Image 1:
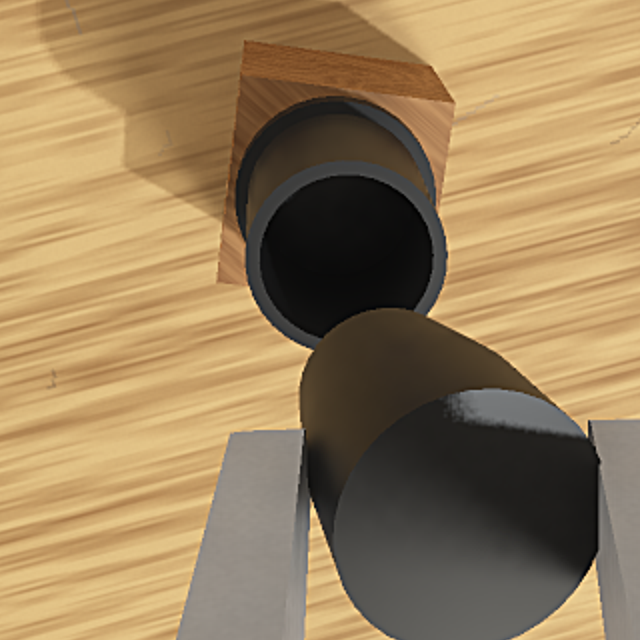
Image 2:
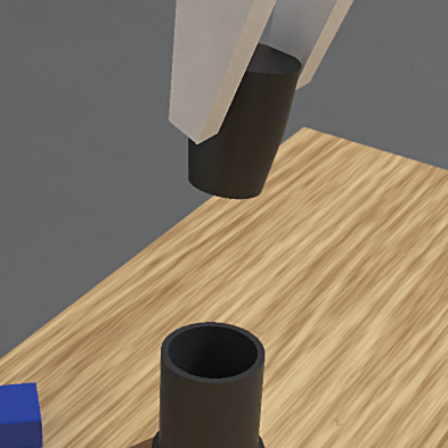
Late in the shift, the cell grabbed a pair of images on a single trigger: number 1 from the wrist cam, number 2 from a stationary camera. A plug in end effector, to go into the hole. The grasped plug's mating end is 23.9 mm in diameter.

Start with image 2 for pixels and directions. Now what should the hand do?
Tilt the plug's tail end 7° left and 7° to the near side, pivoting on its leading end. Shift the plug 0.09 cm left and 0.11 cm to the near side. Then guide it straight in.
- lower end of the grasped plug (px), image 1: (383, 389)
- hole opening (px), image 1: (347, 259)
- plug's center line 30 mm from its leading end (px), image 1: (464, 509)
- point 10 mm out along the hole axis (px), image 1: (350, 280)
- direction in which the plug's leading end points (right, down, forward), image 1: [-0.28, -0.28, 0.92]
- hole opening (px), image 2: (213, 351)
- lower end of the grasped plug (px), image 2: (225, 183)
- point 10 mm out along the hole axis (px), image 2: (214, 321)
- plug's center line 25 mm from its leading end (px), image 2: (243, 87)
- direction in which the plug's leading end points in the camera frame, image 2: [-0.19, 0.87, 0.46]
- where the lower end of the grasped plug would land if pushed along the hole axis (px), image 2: (216, 349)
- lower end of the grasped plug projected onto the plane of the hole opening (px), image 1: (357, 258)
